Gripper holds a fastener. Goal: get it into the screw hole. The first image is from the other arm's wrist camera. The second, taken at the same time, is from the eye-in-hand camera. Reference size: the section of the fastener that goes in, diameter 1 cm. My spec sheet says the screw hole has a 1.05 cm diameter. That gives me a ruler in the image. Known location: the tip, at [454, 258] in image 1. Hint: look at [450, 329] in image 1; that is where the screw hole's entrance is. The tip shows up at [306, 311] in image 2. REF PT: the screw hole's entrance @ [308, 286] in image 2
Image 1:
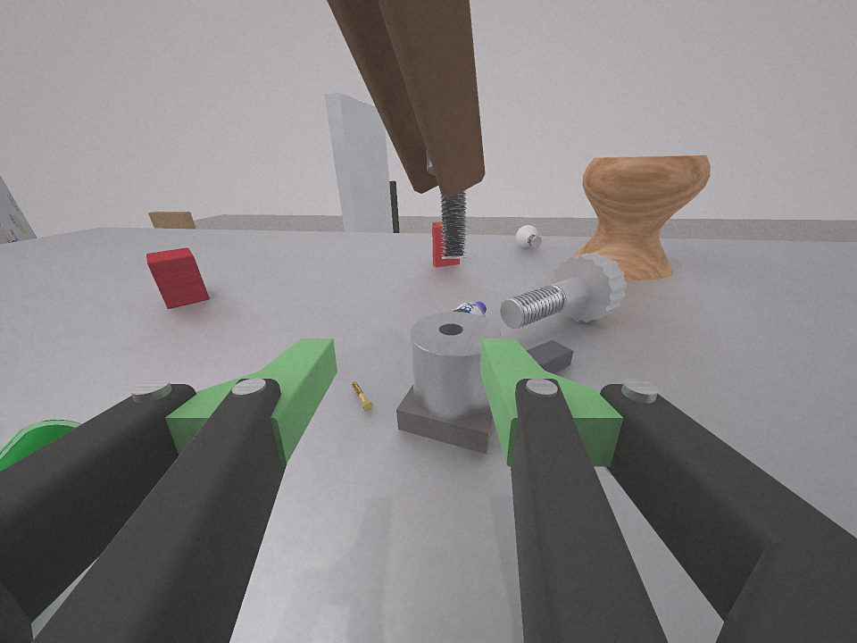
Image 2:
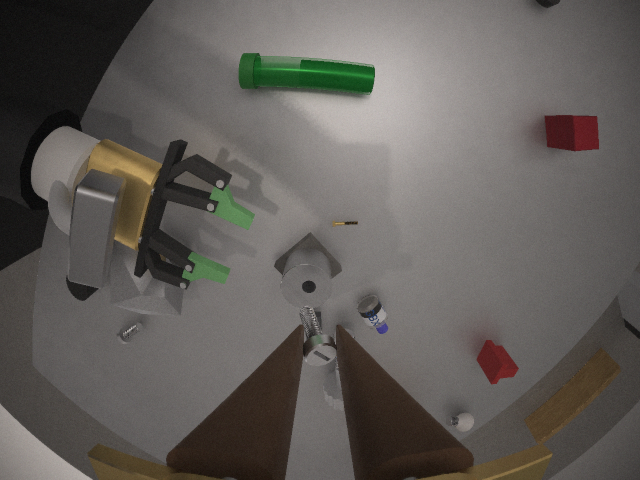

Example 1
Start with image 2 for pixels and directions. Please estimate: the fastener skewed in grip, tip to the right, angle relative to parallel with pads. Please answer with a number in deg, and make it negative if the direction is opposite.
-15

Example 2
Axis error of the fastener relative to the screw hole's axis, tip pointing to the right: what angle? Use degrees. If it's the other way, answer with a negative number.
-15

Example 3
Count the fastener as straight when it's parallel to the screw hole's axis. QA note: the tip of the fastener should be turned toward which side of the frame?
Right

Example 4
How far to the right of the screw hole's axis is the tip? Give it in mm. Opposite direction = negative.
-0.8

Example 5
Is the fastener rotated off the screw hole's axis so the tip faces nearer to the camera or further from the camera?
Nearer

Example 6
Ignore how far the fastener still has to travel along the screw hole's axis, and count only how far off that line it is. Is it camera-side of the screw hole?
No.
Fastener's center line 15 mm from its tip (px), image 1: [453, 217]
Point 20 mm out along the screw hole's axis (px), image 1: [451, 285]
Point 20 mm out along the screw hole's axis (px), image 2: [307, 301]
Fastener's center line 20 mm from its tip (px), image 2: [313, 332]
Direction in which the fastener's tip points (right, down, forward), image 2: [-0.26, -0.45, 0.86]
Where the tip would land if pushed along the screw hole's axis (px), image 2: [307, 287]
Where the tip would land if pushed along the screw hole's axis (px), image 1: [453, 329]
